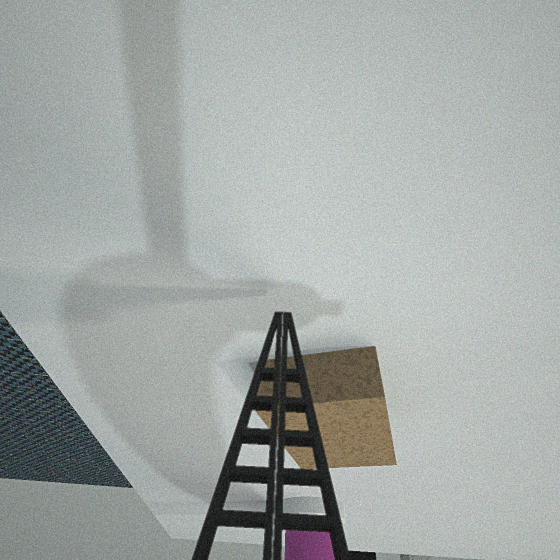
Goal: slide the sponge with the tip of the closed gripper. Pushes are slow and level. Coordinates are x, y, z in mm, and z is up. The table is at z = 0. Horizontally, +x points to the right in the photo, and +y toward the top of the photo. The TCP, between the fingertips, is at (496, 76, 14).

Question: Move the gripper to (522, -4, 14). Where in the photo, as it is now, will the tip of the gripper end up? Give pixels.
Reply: (325, 398)

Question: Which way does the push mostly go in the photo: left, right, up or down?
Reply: down

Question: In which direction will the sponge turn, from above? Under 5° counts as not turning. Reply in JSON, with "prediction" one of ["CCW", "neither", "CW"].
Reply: {"prediction": "neither"}
